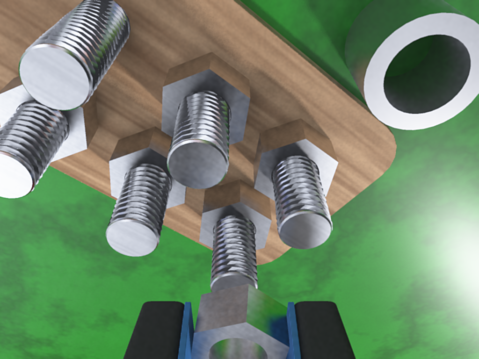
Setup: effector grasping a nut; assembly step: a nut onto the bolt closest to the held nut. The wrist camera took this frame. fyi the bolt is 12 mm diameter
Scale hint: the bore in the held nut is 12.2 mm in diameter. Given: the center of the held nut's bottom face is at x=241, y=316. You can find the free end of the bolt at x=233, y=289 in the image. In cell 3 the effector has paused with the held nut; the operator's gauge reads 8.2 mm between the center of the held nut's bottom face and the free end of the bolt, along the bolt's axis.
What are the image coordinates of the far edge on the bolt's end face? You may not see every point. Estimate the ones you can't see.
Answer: x=233, y=303

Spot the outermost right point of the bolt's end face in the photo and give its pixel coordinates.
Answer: x=257, y=289

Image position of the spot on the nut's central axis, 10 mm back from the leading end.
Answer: x=238, y=356

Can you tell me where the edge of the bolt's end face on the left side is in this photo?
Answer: x=210, y=289

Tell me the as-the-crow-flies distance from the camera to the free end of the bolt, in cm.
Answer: 10.3 cm

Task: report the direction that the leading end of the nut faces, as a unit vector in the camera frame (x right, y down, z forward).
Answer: [0.07, -0.53, 0.85]

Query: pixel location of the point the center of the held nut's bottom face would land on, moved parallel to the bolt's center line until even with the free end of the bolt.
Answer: x=241, y=286

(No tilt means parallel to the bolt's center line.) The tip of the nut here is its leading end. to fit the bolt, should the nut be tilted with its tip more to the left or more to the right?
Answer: left

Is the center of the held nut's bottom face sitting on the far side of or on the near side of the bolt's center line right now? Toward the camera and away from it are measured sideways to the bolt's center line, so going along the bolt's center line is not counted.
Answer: Near side

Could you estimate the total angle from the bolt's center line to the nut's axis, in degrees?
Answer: 6.8 degrees
